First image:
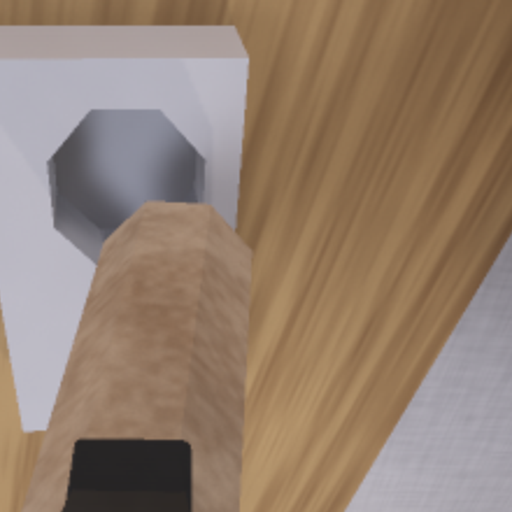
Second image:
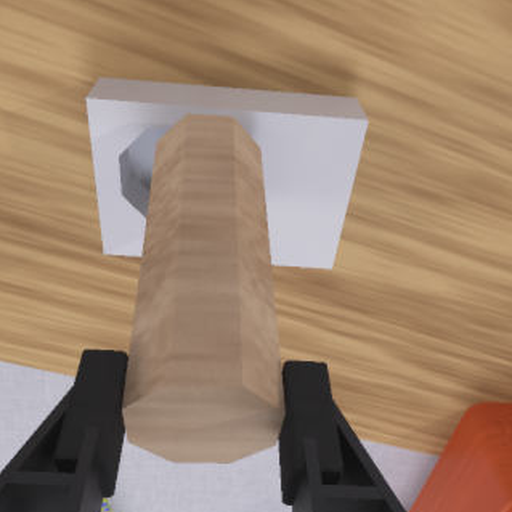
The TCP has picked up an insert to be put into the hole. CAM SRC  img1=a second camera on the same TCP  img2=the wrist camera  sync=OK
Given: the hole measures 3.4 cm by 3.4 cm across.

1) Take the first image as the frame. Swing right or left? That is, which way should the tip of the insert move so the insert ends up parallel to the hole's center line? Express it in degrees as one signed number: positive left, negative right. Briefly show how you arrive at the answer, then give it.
Tip at (177, 275)
50 mm back along its center line: (153, 417)
If it were straight, that would be at (197, 411)
The difference has a component of 44.9 px left
At about 5.44 px/mm, that's 44.9 / 5.44 = 8.3 mm
Its back end leans asin(8.3 / 50) = 10° that way, so its tip points right
=> 10

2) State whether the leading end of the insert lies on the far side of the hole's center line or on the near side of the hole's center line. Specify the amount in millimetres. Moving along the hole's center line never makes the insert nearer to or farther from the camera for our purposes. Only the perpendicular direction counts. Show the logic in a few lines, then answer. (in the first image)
The first image: tip at (177, 275), hole at (127, 194)
The second image: tip at (208, 164), hole at (168, 180)
Let g be the gap along the axis, d the offset away from the first image's camera, and s the offset to the right in the first image
s ≈ 9.0 mm
In the first image it looks 17.0 mm out along the axis: 0.38 g + 0.92 d - 0.06 s = 17.0
In the second image it looks -7.8 mm out along the axis: 0.42 g - 0.28 d - 0.86 s = -7.8
Solving: g = 9.9 mm, d = 15.0 mm
=> 15.0 mm to the far side

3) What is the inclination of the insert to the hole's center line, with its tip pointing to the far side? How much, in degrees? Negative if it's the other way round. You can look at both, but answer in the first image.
-1
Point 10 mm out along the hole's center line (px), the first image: (129, 214)
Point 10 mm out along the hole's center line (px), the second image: (166, 192)
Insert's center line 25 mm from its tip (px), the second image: (207, 212)
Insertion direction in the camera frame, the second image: [0.00, -0.70, 0.72]
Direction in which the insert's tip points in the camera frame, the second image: [-0.01, -0.80, 0.59]
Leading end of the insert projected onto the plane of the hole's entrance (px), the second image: (209, 152)
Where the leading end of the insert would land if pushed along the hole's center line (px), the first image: (174, 254)

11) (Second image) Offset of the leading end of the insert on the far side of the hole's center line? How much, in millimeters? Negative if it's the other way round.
-12.2

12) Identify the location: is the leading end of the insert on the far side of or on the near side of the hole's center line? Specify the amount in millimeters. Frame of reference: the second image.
12.2 mm to the near side
